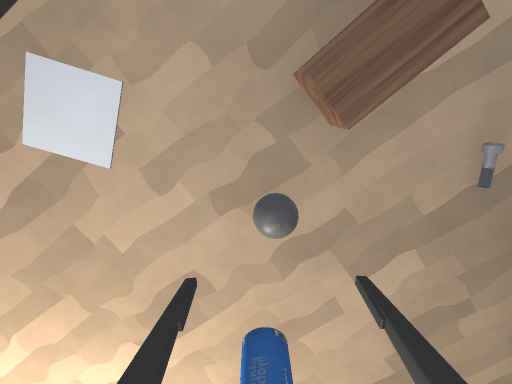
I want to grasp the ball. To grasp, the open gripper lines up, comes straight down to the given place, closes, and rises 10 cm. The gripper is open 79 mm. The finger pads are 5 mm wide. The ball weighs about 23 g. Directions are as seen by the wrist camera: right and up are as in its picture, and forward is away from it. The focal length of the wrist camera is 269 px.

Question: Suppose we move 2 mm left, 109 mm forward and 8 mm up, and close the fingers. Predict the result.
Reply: It slips out as the fingers close.
